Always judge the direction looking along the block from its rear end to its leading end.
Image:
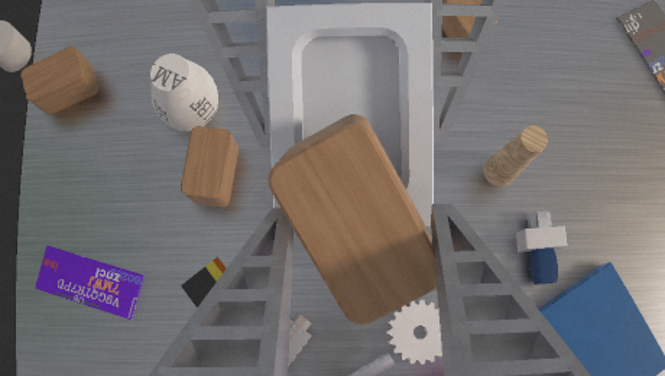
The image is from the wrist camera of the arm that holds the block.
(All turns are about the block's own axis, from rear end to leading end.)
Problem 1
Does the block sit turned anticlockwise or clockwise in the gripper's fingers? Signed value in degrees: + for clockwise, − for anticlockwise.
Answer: -28
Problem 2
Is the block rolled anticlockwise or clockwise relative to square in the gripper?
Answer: anticlockwise
